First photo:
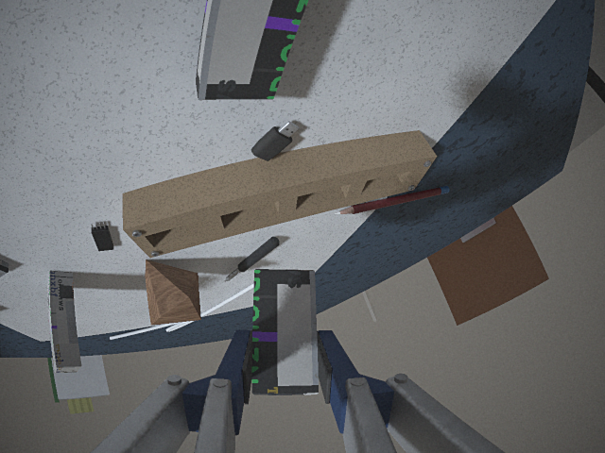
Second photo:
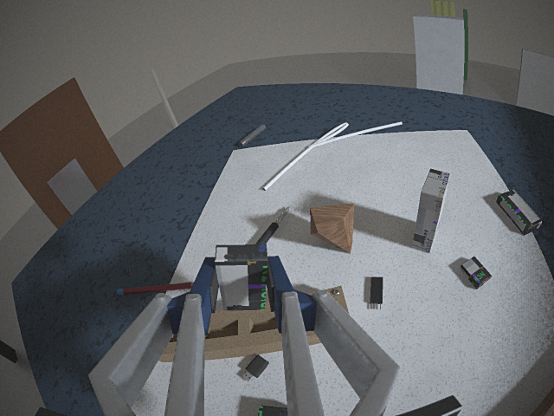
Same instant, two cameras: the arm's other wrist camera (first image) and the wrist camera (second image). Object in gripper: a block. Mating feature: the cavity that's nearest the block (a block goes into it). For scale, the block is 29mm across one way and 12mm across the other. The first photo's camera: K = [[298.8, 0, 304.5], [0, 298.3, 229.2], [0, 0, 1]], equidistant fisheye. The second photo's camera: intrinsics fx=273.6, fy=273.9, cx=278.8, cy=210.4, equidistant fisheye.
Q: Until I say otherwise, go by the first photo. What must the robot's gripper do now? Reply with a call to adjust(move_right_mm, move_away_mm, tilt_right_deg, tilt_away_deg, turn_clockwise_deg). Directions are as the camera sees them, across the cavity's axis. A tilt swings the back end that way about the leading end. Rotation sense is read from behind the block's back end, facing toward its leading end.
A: adjust(-7.8, -1.2, 18, 3, 0)
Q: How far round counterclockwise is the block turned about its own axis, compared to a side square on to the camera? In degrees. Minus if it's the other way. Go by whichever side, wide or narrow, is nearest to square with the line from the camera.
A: -2
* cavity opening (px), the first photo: [250, 215]
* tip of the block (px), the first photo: [284, 272]
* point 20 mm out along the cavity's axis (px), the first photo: [260, 248]
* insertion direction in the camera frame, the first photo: [-0.32, -0.86, 0.39]
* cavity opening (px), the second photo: [267, 322]
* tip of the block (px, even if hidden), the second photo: [244, 303]
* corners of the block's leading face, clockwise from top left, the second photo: [225, 297], [262, 297], [263, 309], [225, 310]
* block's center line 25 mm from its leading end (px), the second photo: [242, 285]
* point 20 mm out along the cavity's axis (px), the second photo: [260, 311]
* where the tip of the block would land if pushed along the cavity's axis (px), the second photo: [258, 323]
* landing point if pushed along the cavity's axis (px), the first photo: [264, 212]
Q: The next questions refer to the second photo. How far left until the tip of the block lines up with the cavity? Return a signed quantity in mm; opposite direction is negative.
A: -7.8
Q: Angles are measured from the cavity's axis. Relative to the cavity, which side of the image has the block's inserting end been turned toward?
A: Left
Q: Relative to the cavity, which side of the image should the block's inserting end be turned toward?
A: Right
